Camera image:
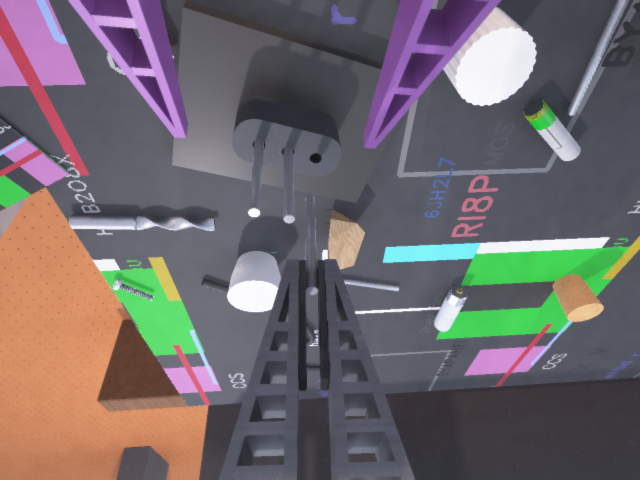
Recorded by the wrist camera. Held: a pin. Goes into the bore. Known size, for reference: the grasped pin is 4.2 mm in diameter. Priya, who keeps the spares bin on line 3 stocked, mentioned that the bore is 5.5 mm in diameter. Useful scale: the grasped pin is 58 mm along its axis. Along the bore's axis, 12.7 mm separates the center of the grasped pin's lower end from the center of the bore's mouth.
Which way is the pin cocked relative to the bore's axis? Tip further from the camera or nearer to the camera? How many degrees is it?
6° further
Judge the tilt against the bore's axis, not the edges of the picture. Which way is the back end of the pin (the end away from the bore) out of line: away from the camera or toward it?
Toward it
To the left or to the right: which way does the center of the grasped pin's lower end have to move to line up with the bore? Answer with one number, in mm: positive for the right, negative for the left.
4.2
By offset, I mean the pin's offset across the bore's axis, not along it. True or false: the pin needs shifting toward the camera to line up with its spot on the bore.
True
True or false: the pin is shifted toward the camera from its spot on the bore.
False
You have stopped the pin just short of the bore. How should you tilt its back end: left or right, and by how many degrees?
Right, 2°
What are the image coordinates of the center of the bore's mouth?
[315, 158]
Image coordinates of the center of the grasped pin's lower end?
[309, 195]
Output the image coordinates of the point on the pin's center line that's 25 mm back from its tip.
[310, 230]
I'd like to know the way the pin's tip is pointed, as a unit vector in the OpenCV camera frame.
[-0.04, -0.66, 0.75]
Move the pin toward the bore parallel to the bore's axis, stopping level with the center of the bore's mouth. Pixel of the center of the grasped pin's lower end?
[308, 177]
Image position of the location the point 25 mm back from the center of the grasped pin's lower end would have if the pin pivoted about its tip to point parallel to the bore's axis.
[312, 234]
